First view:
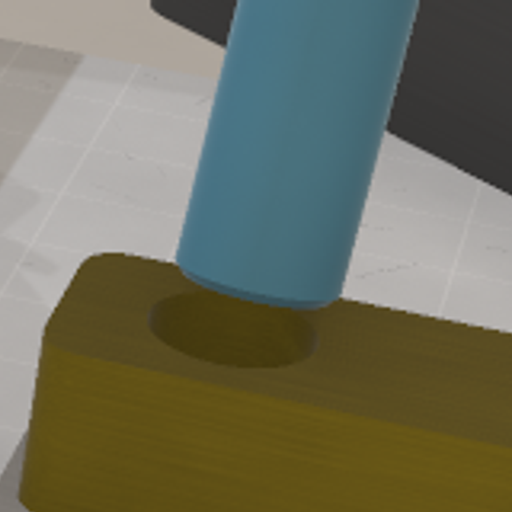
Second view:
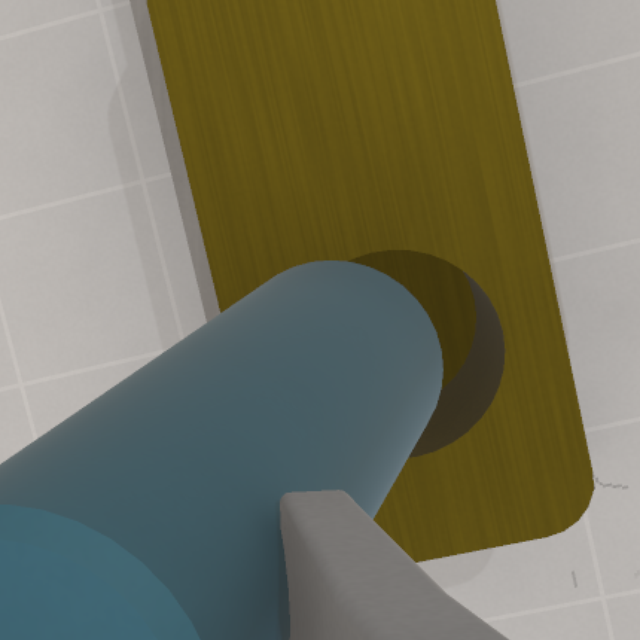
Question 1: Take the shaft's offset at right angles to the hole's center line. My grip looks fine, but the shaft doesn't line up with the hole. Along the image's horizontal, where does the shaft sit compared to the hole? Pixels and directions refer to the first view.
To the right of it.
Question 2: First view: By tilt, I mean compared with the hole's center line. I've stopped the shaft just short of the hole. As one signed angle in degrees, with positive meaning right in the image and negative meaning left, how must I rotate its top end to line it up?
-3.3°
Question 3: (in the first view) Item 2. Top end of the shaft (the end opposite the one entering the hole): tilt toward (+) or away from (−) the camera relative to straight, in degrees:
-12.4°
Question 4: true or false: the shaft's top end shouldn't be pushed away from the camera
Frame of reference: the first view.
true
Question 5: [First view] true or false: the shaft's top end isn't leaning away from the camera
false
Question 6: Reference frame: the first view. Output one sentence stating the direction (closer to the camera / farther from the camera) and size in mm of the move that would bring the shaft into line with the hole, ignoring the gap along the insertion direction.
Move it 8.5 mm closer to the camera.
